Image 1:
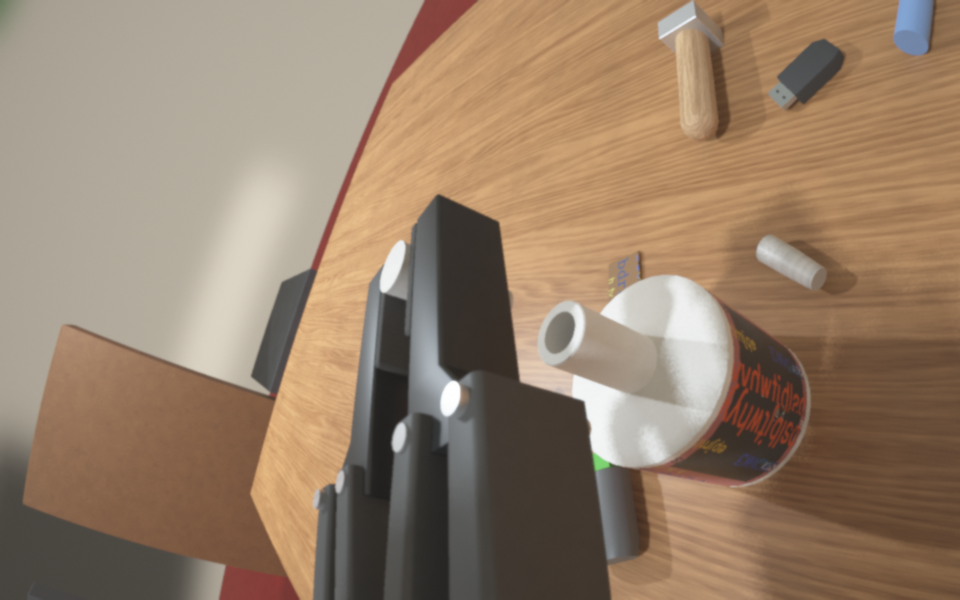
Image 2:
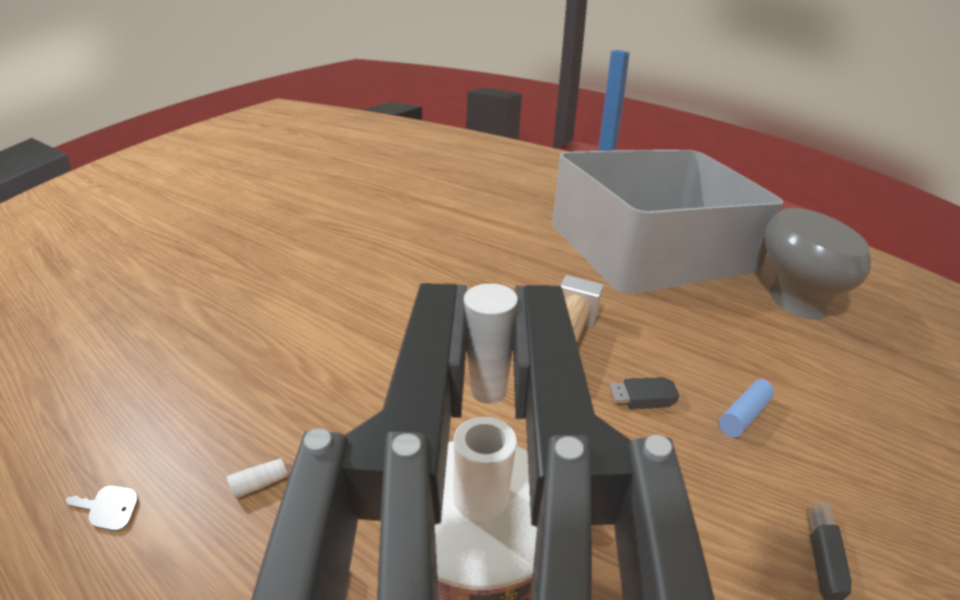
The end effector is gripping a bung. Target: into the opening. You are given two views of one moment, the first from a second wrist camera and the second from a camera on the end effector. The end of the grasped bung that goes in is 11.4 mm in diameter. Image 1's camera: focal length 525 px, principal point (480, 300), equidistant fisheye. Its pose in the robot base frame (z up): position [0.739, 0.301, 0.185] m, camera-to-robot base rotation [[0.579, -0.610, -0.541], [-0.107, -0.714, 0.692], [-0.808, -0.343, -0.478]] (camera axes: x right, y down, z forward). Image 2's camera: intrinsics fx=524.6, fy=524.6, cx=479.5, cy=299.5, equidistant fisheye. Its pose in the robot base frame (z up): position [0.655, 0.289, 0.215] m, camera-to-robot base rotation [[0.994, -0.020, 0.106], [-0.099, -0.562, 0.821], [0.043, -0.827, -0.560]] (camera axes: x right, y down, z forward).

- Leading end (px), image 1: (501, 307)
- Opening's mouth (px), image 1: (559, 332)
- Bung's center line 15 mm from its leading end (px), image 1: (448, 287)
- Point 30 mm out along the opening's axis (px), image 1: (465, 292)
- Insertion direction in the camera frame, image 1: [0.81, 0.34, 0.48]
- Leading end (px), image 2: (488, 391)
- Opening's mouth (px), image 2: (485, 438)
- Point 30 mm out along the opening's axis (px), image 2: (491, 360)
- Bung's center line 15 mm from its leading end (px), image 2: (489, 347)
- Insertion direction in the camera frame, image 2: [-0.04, 0.83, 0.56]
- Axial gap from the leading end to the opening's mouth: 19.3 mm
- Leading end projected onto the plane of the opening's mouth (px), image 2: (485, 438)
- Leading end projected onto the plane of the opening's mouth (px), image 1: (559, 332)
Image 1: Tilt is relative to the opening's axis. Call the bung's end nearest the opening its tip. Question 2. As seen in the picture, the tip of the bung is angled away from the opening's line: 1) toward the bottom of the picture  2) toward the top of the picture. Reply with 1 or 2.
2
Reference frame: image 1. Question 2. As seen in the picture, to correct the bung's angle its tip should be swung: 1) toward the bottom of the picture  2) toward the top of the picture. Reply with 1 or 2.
1
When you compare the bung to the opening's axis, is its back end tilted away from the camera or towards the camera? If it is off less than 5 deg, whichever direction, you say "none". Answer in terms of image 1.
none
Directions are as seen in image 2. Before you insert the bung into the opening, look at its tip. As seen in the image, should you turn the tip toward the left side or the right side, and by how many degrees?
The left side, 2 degrees
